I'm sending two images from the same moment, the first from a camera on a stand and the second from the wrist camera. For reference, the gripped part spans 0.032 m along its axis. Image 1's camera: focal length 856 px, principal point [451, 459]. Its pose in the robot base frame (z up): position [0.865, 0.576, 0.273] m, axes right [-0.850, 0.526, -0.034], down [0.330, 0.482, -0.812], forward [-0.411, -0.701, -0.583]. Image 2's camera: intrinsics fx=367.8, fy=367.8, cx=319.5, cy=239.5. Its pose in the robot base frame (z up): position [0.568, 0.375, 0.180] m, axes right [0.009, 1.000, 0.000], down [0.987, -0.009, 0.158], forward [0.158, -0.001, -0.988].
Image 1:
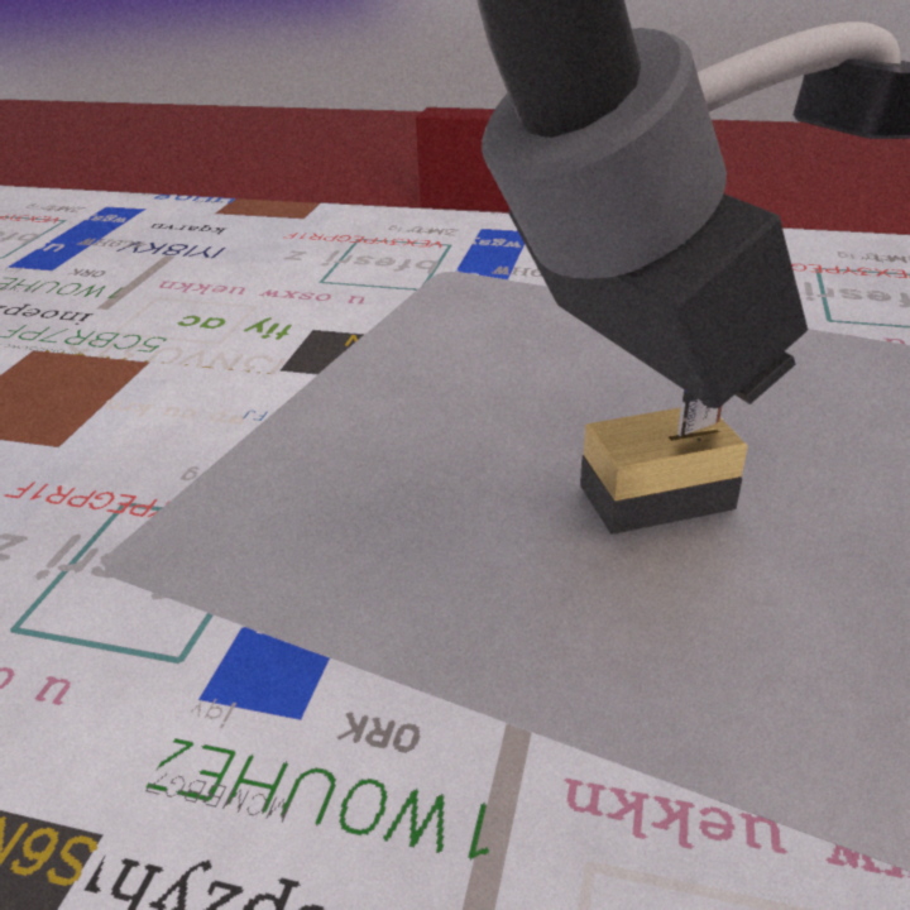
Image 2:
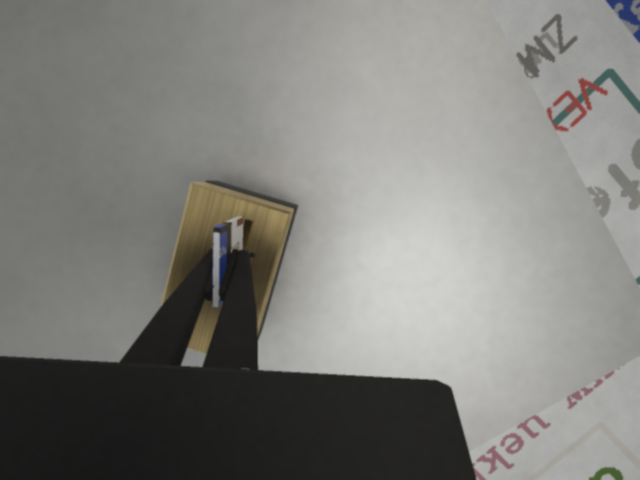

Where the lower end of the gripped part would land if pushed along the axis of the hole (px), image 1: [697, 433]
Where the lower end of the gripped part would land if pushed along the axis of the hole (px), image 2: [241, 246]
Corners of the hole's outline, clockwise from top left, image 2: [244, 219], [252, 221], [236, 282], [228, 280]
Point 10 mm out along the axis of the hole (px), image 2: [234, 256]
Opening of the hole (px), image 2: [240, 251]

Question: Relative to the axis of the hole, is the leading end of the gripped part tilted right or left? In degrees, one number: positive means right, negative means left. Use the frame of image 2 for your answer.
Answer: 0
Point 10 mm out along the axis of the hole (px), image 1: [696, 416]

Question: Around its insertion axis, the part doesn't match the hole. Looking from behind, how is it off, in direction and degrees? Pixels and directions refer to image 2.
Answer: Counter-clockwise by 13°

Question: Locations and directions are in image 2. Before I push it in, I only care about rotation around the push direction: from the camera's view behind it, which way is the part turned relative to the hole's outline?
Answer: Counterclockwise
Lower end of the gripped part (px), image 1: [698, 428]
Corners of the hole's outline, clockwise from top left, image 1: [668, 437], [716, 428], [719, 431], [671, 440]
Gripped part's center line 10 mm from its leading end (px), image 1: [701, 410]
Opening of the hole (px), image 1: [694, 434]
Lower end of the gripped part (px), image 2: [239, 248]

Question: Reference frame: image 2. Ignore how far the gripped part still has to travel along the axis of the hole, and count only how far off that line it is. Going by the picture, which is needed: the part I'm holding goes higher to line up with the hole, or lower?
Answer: lower

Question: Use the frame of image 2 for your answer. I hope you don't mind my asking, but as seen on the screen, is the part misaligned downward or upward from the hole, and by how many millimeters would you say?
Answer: Upward, 1.8 mm
